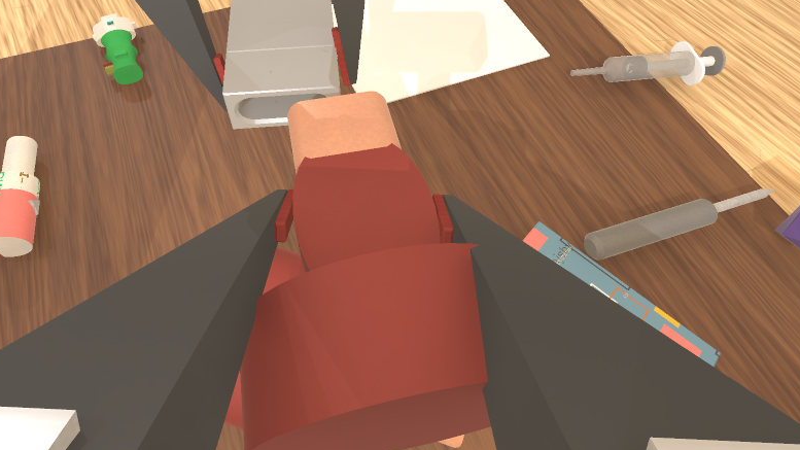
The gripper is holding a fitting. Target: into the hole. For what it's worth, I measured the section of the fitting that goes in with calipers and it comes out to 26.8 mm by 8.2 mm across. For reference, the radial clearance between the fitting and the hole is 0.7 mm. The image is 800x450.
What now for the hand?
Swing the fitting's tail end 5.8° to the left, pivoting on its tip. Move the fitting 15 mm to the left and 13 mm away from the viewer. Then push it straight in.
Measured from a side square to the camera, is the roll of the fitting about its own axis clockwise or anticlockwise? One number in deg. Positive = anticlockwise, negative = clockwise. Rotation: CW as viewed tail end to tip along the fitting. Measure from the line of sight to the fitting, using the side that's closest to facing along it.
-7.1
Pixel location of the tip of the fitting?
[336, 106]
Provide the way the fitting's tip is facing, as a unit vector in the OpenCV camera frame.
[-0.18, -0.78, 0.59]
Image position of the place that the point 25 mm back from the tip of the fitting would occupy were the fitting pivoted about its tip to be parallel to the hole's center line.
[343, 181]
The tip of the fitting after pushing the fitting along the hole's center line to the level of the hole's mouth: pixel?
[333, 74]
